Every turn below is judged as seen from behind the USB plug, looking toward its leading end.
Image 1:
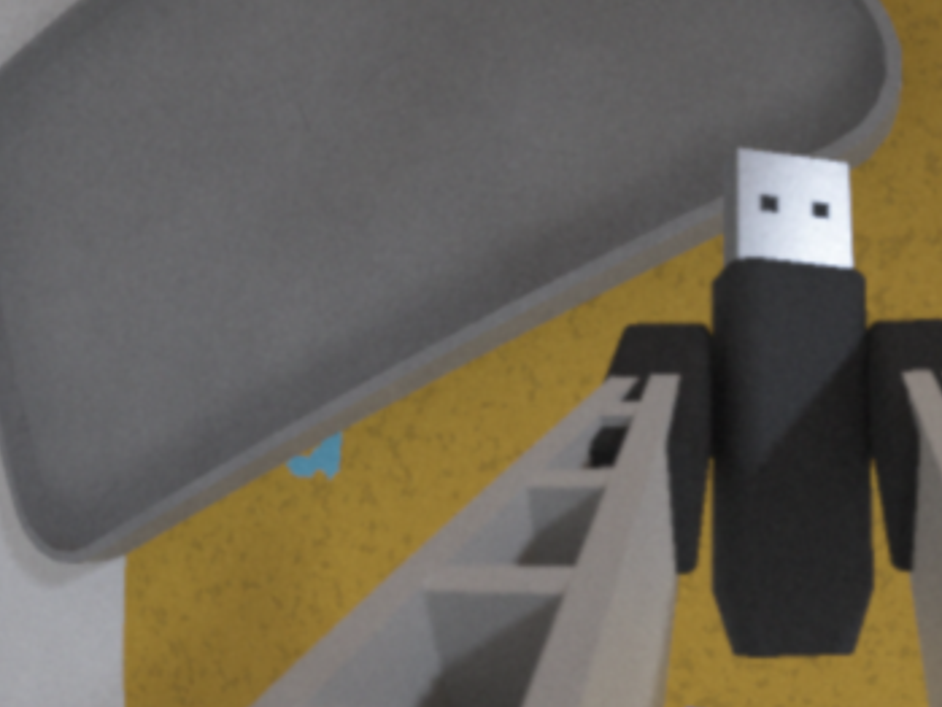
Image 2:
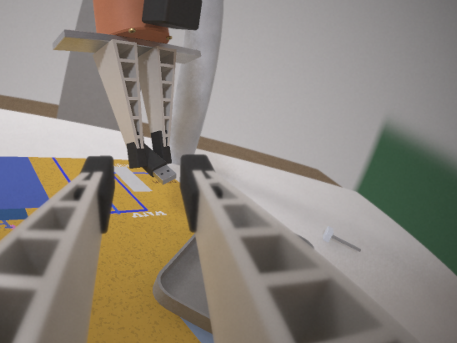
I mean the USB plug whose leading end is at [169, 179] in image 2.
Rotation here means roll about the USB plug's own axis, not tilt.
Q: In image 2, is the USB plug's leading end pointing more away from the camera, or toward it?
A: Toward
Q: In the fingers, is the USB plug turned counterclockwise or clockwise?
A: Clockwise
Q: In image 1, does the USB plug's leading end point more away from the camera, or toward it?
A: Away
